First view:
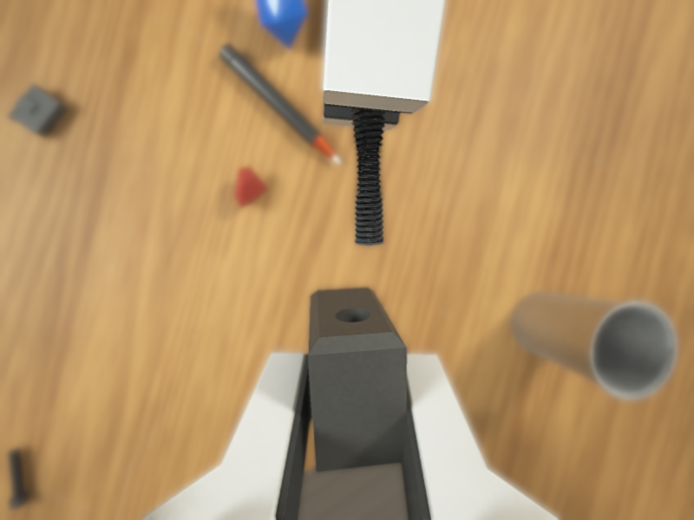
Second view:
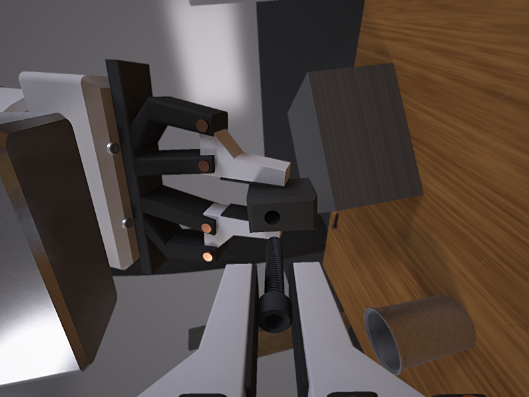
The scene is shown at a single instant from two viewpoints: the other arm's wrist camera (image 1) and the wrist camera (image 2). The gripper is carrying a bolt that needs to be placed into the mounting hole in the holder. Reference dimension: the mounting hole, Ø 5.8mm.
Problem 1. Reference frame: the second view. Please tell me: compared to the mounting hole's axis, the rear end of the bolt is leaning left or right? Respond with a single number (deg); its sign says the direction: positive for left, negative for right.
2

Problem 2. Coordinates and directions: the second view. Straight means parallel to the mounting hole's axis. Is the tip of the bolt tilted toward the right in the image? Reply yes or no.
yes

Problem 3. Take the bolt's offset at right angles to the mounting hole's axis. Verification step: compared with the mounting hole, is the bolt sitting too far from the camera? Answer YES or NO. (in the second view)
YES

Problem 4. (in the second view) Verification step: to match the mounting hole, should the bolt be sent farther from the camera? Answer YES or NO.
NO
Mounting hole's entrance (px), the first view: (352, 315)
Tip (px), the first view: (369, 242)
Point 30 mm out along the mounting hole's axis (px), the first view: (346, 118)
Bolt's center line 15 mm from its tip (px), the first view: (368, 141)
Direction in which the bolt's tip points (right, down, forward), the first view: [0.02, 0.97, 0.26]
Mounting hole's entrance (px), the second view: (272, 217)
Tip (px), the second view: (274, 242)
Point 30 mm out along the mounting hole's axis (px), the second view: (274, 272)
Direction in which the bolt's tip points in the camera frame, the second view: [0.04, -0.38, 0.92]
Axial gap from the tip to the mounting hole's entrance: 11.8 mm
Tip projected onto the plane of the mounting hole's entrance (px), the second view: (273, 225)
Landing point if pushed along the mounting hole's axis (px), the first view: (370, 313)

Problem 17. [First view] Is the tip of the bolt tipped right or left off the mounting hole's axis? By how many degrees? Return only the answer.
Left, 1°
